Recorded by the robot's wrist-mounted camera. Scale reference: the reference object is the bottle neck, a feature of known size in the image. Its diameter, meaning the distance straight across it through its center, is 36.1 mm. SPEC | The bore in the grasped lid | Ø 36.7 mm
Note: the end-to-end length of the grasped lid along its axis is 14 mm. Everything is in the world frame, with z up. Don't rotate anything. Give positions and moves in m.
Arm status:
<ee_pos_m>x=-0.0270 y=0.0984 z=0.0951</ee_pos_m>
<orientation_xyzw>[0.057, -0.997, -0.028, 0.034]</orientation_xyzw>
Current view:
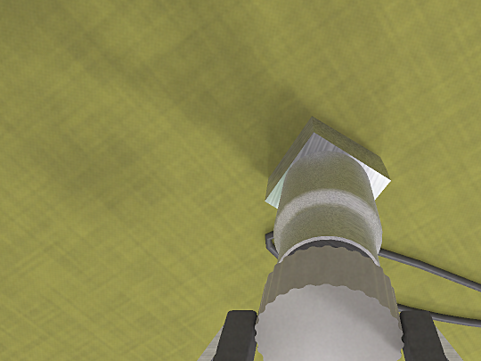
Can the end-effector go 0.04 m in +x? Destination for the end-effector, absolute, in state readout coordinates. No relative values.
x=0.0130 y=0.0984 z=0.0951
